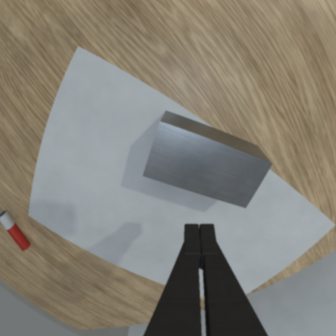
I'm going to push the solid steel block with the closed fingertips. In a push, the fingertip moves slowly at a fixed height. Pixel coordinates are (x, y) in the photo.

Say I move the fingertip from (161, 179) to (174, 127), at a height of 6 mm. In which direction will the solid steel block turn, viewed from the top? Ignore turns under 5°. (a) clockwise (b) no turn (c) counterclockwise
a
